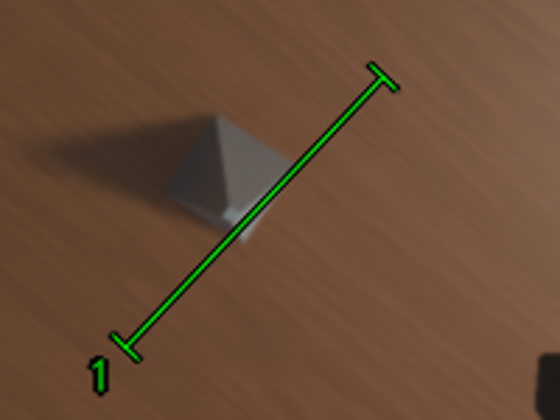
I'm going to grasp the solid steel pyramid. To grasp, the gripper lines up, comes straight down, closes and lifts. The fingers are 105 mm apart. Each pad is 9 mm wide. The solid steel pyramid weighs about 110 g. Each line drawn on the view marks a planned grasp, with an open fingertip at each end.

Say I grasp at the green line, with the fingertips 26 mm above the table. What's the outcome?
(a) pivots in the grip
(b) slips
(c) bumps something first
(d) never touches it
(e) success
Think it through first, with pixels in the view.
Open fingertips: [125, 347] and [383, 77]
Way in: clear.
The fingers overlap it by 13 mm from their tips.
Width at the pads: 12 mm
Once gripped, the pads press on it about 20° from head-on.
Weight: about 110 g
Center of mass: [230, 187], 5 mm horizontally from the middle of where it's gripped
The pads can hold that.
Answer: e
